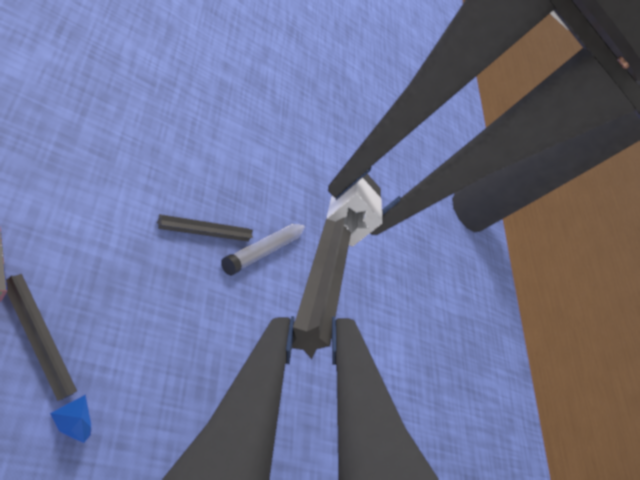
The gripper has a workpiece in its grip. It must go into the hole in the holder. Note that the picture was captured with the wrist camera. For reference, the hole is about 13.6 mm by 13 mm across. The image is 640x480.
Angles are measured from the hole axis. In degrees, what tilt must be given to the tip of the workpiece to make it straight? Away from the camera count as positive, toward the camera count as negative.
+3°
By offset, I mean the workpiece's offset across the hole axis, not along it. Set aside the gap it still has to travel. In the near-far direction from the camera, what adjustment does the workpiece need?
Move it nearer the camera.
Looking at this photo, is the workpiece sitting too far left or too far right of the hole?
It's sitting too far left.
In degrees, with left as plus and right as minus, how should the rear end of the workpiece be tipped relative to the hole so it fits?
-2°
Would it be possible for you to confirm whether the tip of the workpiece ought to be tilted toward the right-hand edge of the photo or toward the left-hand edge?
It ought to be tilted toward the left-hand edge.
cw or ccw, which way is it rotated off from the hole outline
ccw
